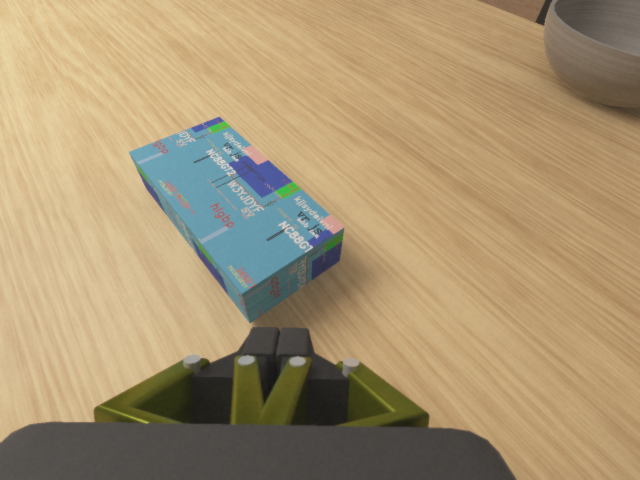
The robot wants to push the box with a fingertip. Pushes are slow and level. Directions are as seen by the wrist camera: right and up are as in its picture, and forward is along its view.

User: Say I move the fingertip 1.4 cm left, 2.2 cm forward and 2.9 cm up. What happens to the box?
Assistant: It slides along with almost no turn.
